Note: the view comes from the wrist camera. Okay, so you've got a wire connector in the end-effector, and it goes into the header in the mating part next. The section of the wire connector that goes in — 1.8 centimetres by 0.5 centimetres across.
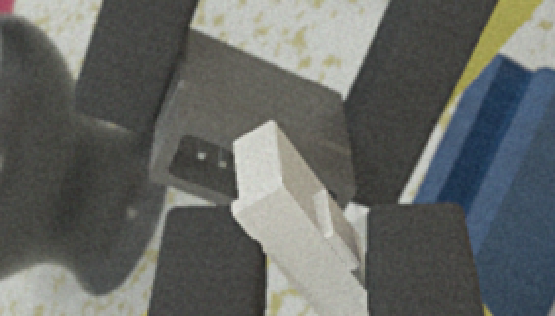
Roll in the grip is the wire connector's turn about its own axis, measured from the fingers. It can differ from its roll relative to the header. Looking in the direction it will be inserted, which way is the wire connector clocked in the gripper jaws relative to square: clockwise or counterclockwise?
Counterclockwise
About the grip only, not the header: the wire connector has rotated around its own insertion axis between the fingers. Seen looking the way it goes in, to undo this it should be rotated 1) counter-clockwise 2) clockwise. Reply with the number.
2
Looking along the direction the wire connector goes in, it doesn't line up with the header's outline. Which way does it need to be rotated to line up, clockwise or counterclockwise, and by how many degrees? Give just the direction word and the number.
counterclockwise 32
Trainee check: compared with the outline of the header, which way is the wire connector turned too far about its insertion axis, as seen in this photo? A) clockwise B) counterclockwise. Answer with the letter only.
A
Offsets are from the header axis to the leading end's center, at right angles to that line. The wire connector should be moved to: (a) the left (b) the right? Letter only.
a
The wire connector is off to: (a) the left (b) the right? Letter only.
b
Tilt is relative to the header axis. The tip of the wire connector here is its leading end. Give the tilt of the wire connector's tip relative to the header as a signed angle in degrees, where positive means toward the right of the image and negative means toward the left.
-4°
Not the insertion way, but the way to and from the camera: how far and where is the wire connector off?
1 mm too close to the camera
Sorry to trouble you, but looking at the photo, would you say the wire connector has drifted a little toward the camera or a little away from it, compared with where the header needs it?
toward
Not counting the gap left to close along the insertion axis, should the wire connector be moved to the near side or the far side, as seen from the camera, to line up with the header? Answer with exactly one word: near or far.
far
